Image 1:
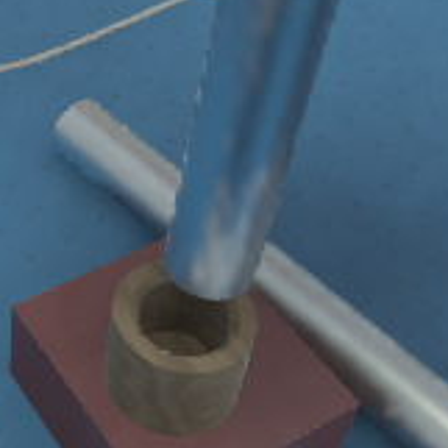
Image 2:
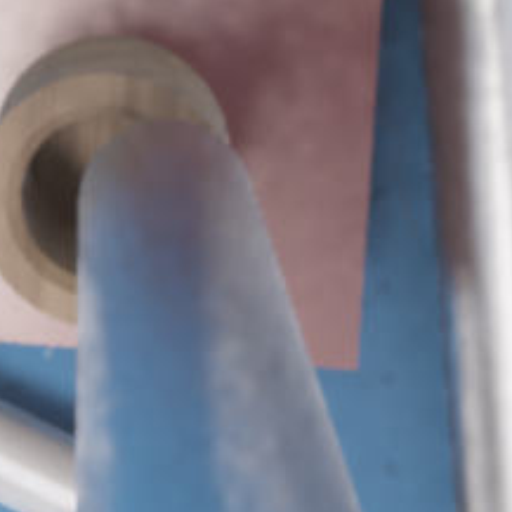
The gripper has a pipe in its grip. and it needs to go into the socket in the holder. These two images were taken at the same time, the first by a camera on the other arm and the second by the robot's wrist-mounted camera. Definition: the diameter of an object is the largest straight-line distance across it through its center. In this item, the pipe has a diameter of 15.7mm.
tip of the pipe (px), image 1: (209, 263)
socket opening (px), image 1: (185, 312)
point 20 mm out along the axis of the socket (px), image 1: (201, 235)
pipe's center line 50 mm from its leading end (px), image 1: (271, 21)
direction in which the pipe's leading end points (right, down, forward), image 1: [-0.03, 0.73, 0.68]
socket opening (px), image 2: (104, 202)
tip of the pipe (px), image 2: (166, 204)
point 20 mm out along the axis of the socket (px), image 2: (98, 268)
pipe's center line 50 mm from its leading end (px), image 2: (198, 412)
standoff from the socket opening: 7.3 mm
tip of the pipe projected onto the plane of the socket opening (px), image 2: (166, 183)
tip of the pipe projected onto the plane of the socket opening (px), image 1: (203, 290)
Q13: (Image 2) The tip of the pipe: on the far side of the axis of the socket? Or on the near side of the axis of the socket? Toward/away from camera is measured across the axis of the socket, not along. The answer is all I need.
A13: near side
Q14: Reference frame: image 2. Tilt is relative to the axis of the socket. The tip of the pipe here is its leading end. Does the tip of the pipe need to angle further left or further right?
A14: Further right
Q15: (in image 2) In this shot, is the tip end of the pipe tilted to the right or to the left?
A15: It's tilted to the left.
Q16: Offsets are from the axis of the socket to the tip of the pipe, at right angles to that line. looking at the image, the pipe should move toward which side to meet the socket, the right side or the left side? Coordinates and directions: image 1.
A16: the left side
